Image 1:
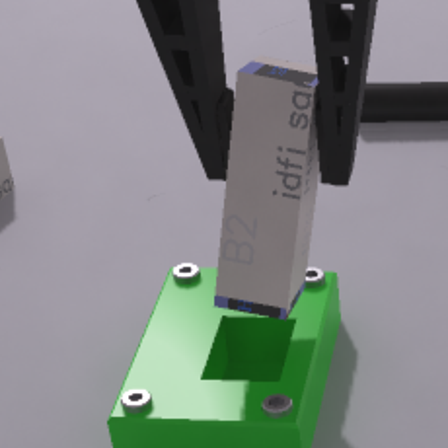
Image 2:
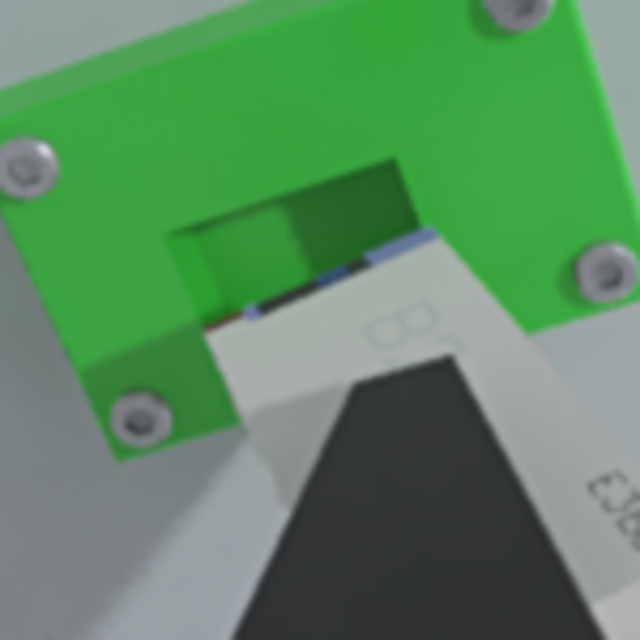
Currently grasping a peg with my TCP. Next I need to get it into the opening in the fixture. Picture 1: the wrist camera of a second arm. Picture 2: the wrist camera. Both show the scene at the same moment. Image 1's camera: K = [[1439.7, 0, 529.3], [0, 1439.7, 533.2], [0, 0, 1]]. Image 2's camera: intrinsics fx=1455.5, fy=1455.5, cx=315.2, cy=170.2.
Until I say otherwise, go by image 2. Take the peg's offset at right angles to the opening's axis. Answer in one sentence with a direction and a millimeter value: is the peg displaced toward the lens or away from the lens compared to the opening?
It is displaced 2 mm away from the lens.

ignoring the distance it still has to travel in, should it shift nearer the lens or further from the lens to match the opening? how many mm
nearer the lens, 2 mm

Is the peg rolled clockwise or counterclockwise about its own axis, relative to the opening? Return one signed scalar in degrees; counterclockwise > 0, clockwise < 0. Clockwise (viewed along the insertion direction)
-1

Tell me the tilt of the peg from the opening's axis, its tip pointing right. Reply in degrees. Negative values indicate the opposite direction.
-18

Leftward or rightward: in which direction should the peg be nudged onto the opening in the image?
Leftward

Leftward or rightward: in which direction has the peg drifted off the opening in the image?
Rightward

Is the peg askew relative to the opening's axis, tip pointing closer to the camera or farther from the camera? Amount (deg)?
3 deg closer

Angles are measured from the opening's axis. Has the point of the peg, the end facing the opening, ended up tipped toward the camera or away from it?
Toward the camera

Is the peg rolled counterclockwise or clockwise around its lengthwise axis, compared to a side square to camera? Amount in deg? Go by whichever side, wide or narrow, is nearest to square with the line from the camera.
10 deg clockwise

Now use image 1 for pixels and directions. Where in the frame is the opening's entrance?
[249, 348]

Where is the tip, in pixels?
[260, 297]

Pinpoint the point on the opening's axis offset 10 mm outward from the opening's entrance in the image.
[245, 311]

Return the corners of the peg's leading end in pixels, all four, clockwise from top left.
[236, 276], [304, 289], [285, 320], [213, 306]

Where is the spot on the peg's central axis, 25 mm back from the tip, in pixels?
[272, 190]

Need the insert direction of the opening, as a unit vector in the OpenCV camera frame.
[-0.02, 0.74, 0.67]

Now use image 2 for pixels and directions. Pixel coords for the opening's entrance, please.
[307, 269]

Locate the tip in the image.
[341, 341]

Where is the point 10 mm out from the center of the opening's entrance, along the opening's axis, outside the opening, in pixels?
[304, 311]

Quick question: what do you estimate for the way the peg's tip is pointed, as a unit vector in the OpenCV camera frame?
[-0.30, -0.39, 0.87]

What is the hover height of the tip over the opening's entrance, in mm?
12

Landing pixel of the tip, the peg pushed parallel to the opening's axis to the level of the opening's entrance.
[341, 289]

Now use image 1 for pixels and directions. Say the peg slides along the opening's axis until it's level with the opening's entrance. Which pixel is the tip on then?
[266, 341]

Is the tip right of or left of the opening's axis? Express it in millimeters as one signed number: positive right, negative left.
4

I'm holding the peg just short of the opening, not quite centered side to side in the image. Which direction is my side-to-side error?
Rightward.
